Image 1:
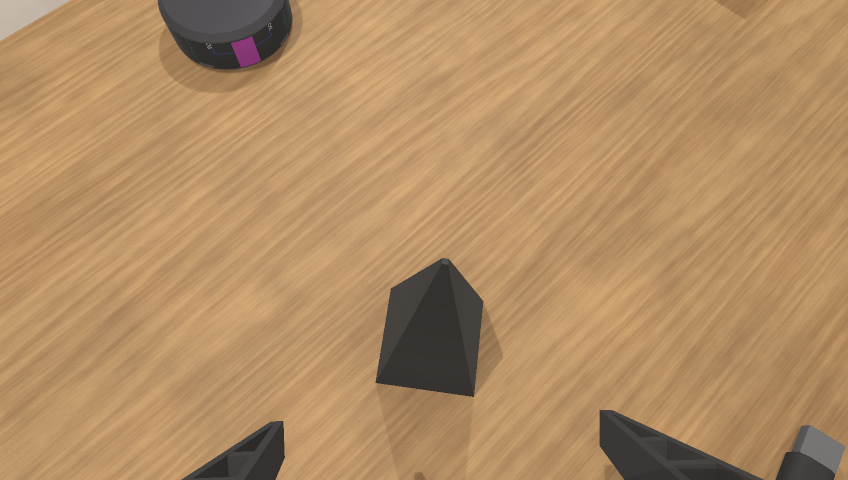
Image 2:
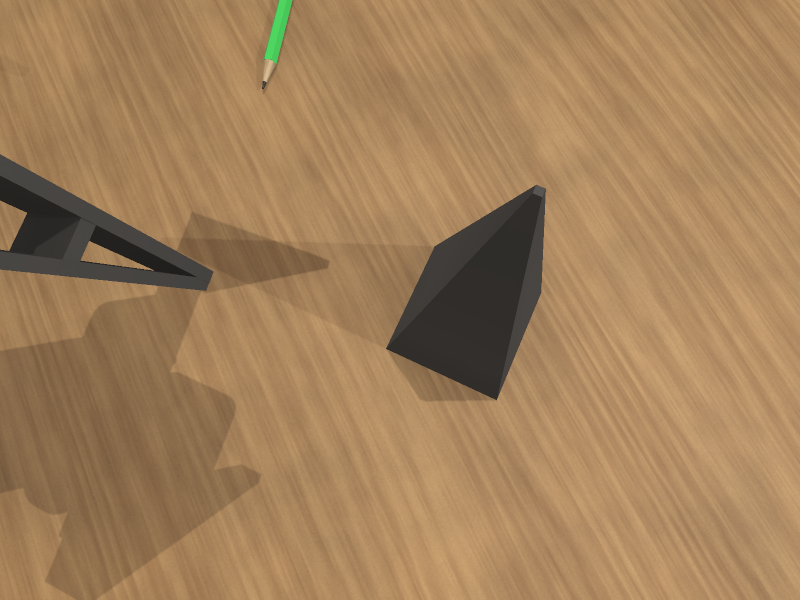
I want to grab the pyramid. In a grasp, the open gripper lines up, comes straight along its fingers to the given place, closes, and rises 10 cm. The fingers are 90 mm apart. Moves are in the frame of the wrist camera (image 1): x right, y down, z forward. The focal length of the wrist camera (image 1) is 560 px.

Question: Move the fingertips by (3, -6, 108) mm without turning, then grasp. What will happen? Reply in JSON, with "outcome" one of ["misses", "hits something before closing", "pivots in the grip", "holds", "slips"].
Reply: {"outcome": "holds"}

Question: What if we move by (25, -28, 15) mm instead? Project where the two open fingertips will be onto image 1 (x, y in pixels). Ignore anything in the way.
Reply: (378, 330) and (665, 322)

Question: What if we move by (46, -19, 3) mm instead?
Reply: (445, 368) and (752, 359)

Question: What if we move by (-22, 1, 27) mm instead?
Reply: (237, 412) and (508, 403)

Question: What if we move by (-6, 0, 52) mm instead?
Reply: (302, 389) and (540, 381)

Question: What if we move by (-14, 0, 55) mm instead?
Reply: (283, 387) and (518, 380)

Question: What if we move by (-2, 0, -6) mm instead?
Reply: (270, 447) and (598, 435)

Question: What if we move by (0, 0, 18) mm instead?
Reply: (298, 418) and (581, 409)
